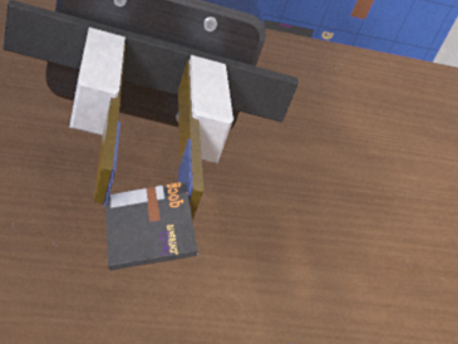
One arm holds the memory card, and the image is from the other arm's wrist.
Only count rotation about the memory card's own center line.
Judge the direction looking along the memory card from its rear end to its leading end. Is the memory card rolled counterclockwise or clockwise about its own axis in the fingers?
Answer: Clockwise

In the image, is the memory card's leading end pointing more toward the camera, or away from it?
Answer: Toward

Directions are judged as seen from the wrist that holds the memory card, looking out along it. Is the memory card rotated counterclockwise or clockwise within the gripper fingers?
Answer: Clockwise

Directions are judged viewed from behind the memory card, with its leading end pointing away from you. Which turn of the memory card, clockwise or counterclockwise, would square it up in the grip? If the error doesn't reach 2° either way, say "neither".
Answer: Counterclockwise
